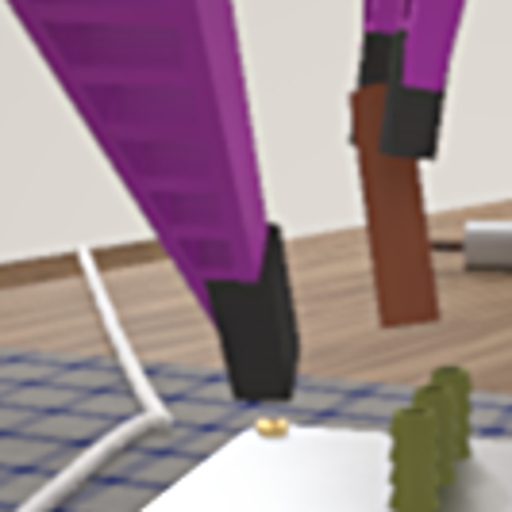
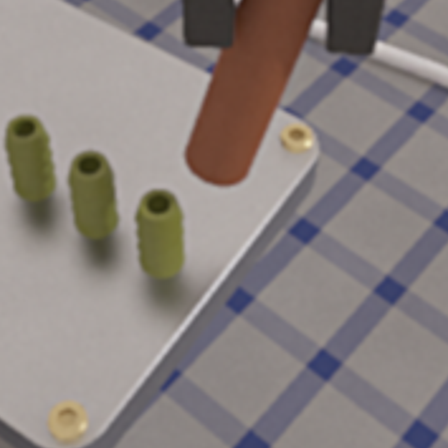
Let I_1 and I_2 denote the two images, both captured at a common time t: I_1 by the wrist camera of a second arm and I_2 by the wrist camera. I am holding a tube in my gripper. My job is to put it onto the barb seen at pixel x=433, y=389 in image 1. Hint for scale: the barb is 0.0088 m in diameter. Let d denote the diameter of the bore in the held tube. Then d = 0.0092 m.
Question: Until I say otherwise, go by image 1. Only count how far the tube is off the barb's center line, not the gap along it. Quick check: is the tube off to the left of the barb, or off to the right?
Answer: It's off to the left.
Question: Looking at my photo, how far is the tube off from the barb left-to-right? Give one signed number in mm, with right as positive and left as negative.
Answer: -4 mm
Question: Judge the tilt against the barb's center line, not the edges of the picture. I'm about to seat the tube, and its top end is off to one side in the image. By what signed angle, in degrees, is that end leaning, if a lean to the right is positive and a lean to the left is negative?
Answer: -8°
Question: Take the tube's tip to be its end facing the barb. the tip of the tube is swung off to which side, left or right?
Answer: right
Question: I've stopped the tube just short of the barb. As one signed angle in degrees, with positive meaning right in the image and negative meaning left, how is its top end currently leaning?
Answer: -8°
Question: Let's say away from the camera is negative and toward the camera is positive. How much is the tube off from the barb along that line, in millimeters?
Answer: -23 mm
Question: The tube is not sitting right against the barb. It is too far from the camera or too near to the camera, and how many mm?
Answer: Too far from the camera, by 23 mm.
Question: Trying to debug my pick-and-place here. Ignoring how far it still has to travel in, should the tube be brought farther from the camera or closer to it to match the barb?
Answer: Closer
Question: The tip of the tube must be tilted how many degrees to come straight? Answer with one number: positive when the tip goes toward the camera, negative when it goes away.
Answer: -13°
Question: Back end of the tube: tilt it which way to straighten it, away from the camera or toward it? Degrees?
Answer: Toward the camera, 13°
